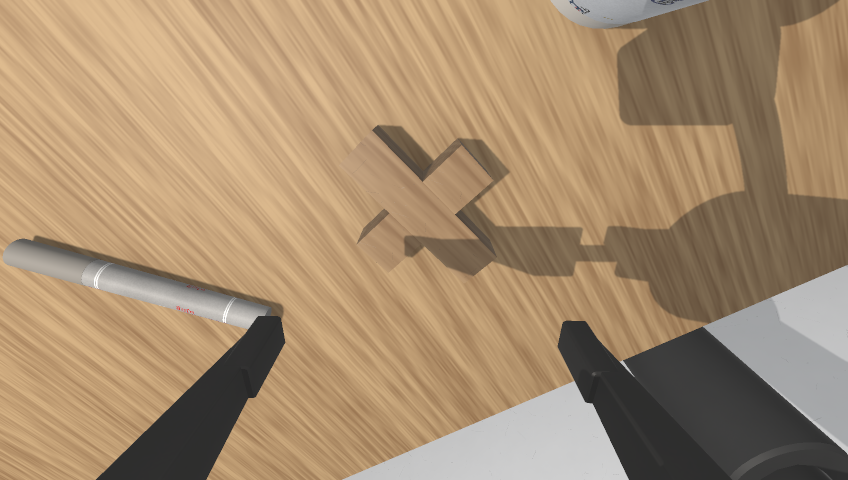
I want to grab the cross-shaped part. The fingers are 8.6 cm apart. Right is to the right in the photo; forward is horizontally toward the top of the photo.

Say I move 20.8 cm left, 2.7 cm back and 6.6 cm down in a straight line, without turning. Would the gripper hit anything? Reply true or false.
false
